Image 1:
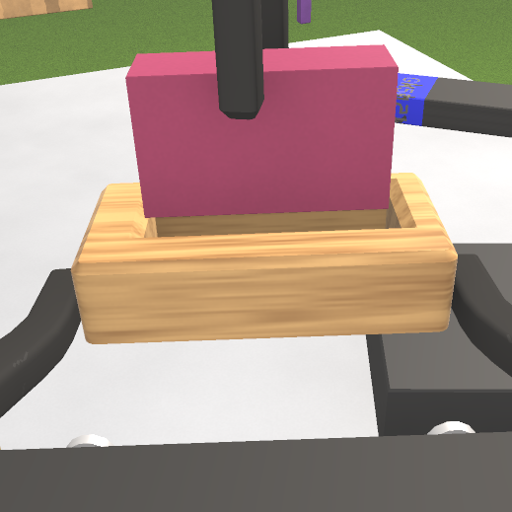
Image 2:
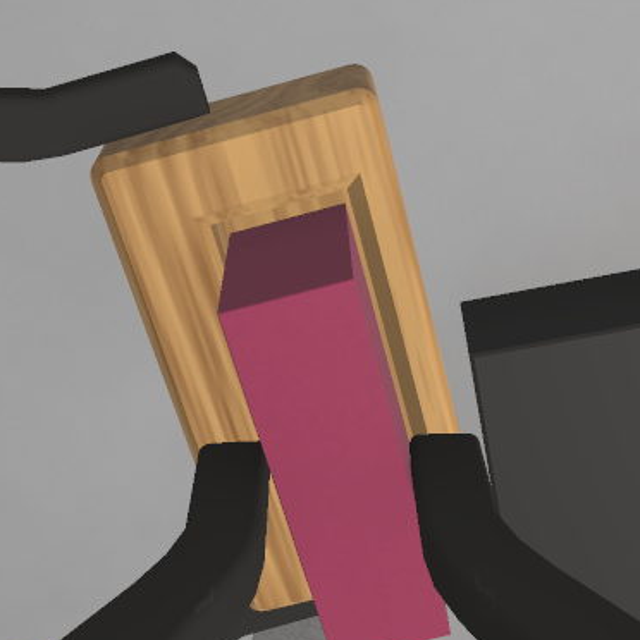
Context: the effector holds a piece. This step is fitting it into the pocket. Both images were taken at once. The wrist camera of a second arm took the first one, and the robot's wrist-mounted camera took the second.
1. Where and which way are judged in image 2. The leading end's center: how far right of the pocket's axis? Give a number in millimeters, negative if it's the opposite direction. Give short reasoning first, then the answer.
Leading end at [336, 385], pocket at [330, 389]
Gap along the axis ≈ 1.5 mm
Pushed straight in, it lands at [336, 380]
Its miss has a component of 6.2 px right
Scale that way ≈ 7.99 px/mm
Offset = 6.2 / 7.99 = 0.8 mm
Answer: 0.8
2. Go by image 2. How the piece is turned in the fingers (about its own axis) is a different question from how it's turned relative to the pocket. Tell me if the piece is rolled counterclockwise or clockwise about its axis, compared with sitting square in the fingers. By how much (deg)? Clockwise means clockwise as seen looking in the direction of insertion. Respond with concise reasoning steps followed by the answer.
Across its leading end, its midline runs from [283, 399] to [390, 372]
Square in the fingers, that would run from [280, 388] to [392, 383]
So it's rolled about 13° counterclockwise
Answer: counterclockwise, 13°
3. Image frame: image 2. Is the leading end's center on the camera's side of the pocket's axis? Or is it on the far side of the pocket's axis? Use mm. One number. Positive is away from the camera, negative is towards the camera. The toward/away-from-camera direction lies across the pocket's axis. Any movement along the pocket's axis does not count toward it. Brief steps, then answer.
Image 2: leading end at [336, 385], pocket at [330, 389]
Image 1: leading end at [265, 197], pocket at [271, 206]
Let g be the gap along the axis, d the offset away from image 2's camera, and s the offset to the right in image 2
s ≈ 0.8 mm
In image 2 it looks -0.4 mm out along the axis: 0.42 g + 0.91 d - 0.01 s = -0.4
In image 1 it looks 1.8 mm out along the axis: 0.89 g - 0.09 d + 0.44 s = 1.8
Solving: g = 1.5 mm, d = -1.1 mm
Answer: -1.1
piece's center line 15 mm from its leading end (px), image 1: [263, 120]
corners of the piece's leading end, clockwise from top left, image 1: [153, 185], [376, 177], [388, 209], [144, 218]
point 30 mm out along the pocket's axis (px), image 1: [266, 43]
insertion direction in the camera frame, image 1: [0.03, 0.84, 0.54]
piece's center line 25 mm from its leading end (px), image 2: [342, 483]
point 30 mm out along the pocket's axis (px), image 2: [336, 510]
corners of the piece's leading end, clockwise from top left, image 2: [230, 233], [345, 202], [430, 519], [329, 544]
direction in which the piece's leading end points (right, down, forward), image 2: [-0.05, -0.48, 0.88]
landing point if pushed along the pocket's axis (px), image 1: [265, 204]
